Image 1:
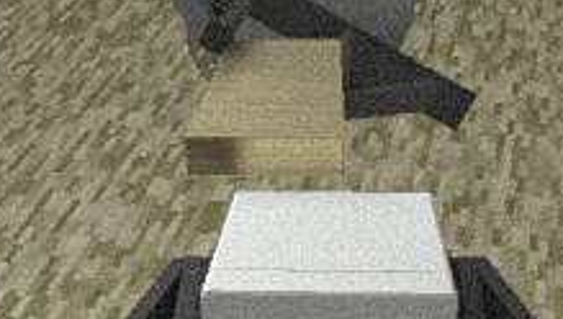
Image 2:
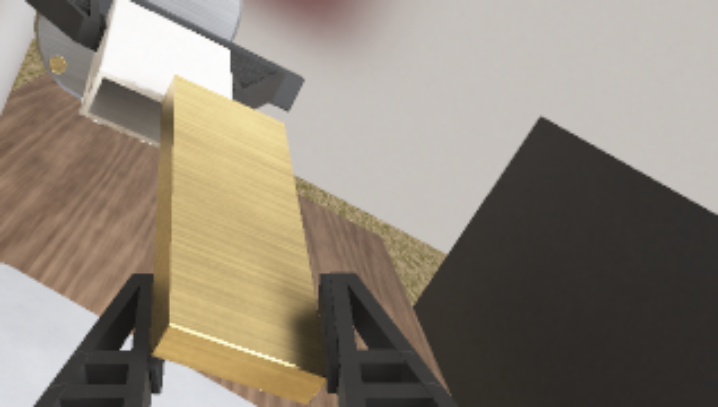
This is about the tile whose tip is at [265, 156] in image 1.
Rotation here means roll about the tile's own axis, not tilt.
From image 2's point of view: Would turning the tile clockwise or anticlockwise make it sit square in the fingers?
Anticlockwise

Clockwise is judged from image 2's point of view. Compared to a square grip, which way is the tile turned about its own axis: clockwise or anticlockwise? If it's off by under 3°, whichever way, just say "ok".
Clockwise

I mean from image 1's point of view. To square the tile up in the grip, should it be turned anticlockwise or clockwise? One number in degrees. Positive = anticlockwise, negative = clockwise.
-28.1
